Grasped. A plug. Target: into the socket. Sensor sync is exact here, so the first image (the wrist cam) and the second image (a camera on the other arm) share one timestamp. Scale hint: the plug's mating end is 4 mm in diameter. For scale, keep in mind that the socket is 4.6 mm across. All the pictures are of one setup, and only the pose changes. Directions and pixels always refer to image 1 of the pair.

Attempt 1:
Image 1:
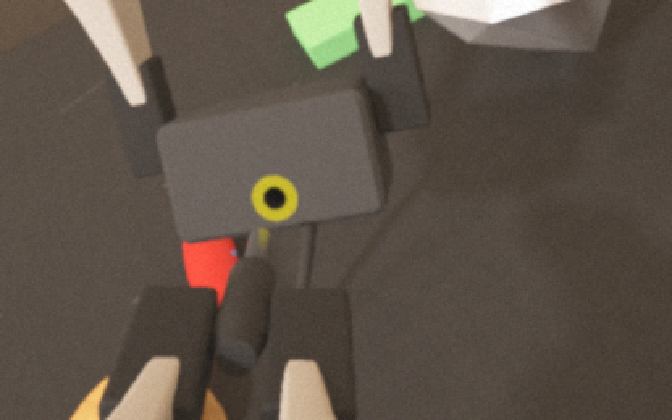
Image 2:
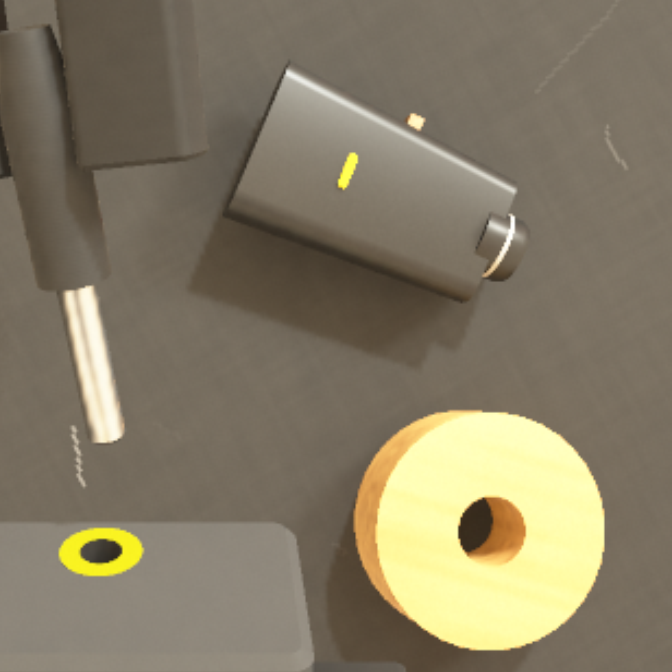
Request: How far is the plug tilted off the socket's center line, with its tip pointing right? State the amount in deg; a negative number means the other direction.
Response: -8.9

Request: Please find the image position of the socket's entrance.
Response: (274, 198)

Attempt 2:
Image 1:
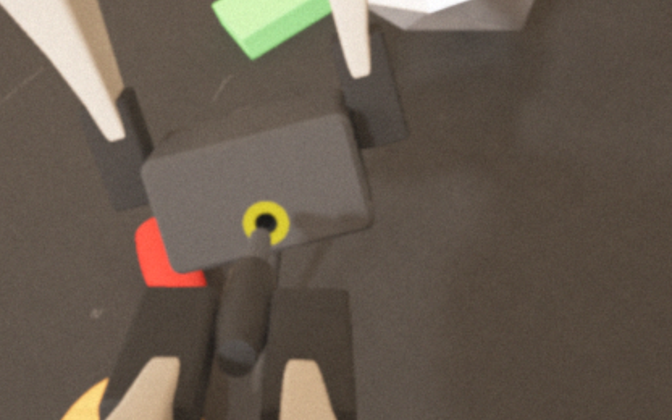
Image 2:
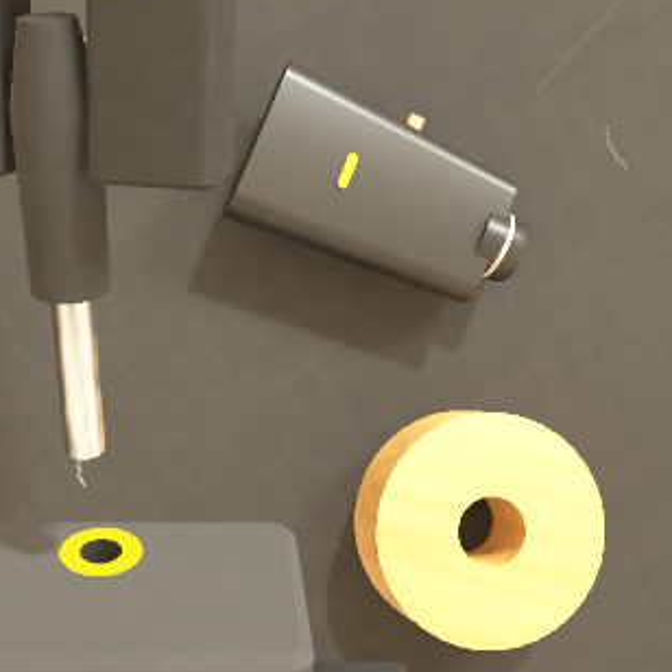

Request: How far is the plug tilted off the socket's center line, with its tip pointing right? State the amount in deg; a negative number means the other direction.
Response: -0.2

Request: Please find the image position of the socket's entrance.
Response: (266, 223)

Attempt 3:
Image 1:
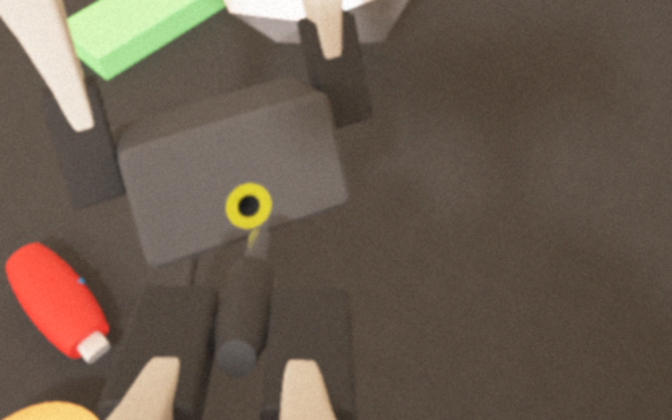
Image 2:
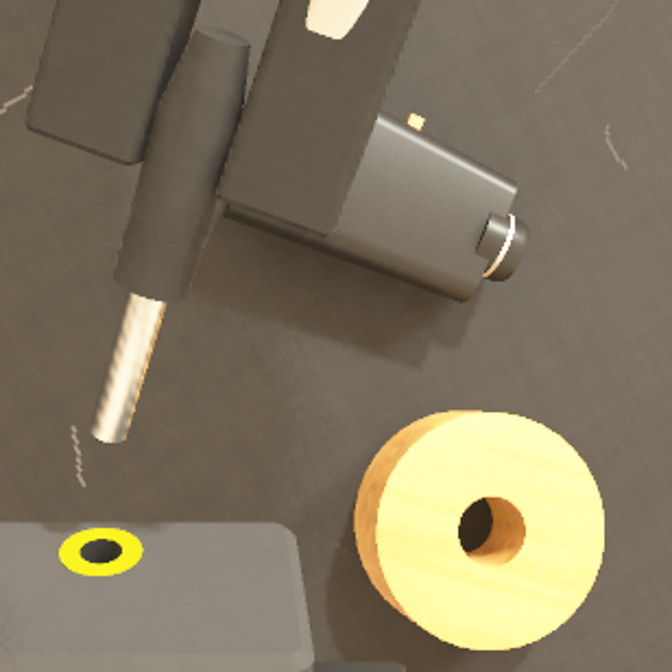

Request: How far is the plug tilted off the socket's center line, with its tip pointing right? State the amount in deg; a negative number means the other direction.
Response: +16.4

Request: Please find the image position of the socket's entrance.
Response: (248, 206)

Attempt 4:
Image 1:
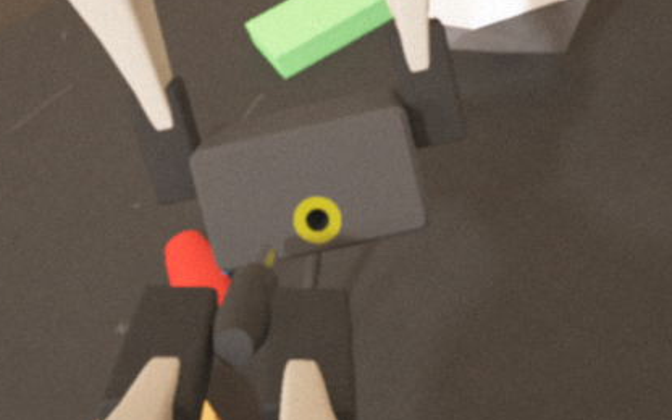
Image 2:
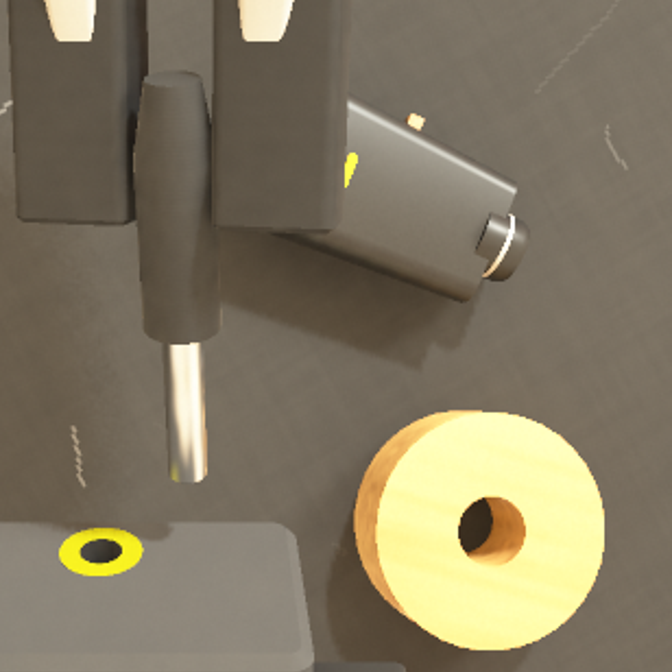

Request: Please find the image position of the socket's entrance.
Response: (317, 220)

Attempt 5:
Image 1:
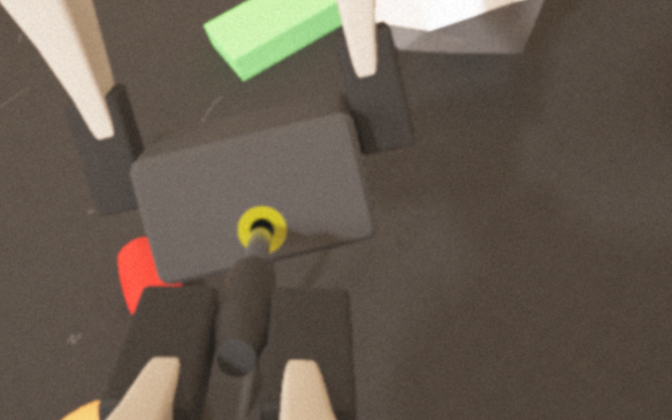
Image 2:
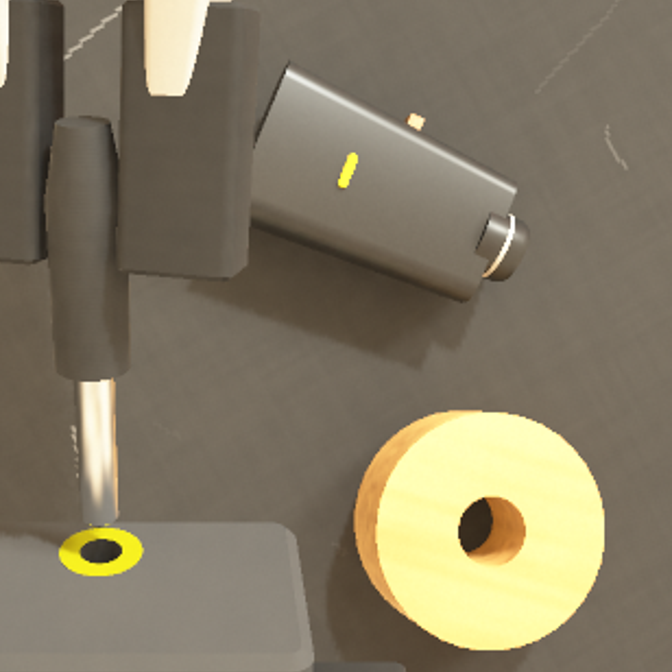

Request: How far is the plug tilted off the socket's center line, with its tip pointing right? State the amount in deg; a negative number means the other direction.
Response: 0.0

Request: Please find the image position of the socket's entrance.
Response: (262, 230)

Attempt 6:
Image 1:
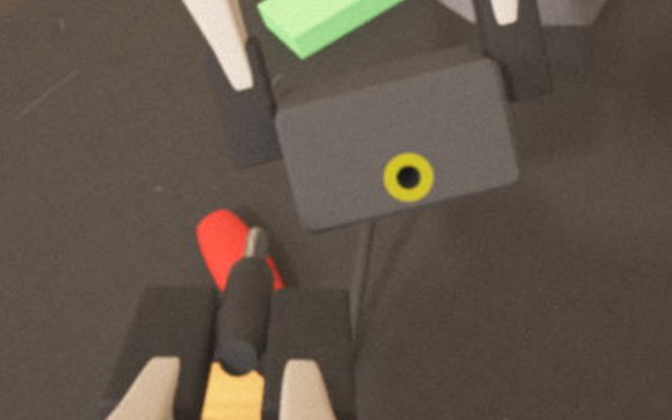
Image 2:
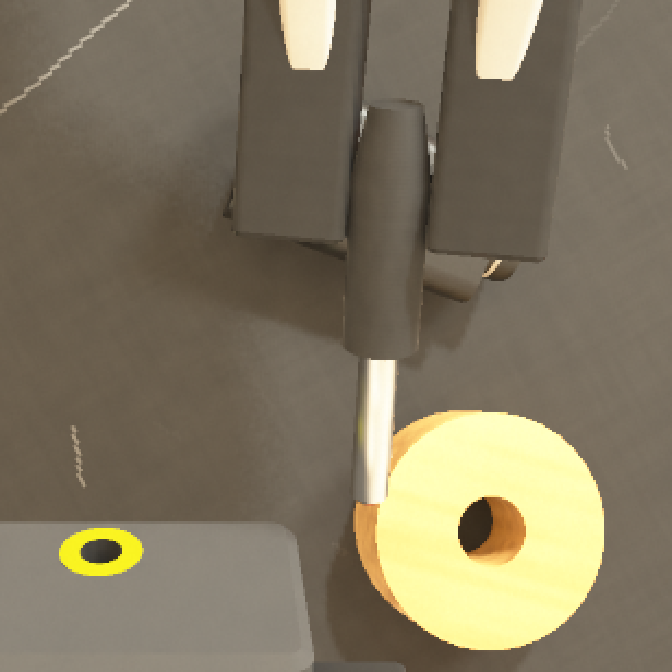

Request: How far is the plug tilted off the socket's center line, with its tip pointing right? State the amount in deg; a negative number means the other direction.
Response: -0.5

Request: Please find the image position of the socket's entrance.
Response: (408, 177)
